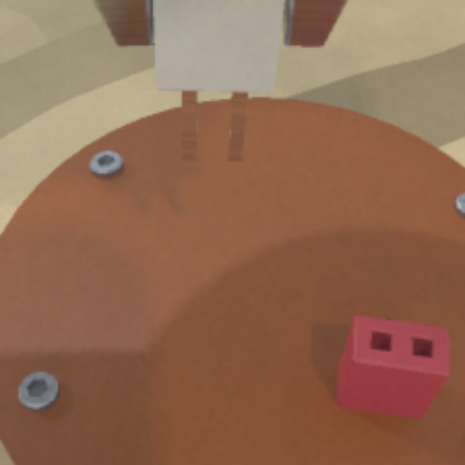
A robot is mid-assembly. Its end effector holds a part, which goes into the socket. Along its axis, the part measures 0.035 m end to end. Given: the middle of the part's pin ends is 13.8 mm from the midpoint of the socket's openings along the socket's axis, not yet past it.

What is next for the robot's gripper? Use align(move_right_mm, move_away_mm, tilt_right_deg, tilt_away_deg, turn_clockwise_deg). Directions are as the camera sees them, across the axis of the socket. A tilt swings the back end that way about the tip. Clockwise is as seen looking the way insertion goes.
align(25.3, -11.0, -2, 0, 7)

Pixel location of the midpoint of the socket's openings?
(403, 343)

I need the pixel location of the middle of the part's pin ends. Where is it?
(212, 155)

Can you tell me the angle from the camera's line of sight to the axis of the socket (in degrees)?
35

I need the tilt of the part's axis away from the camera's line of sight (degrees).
48

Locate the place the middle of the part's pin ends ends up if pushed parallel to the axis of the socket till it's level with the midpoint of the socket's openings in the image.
(213, 234)

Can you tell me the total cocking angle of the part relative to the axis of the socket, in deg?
2
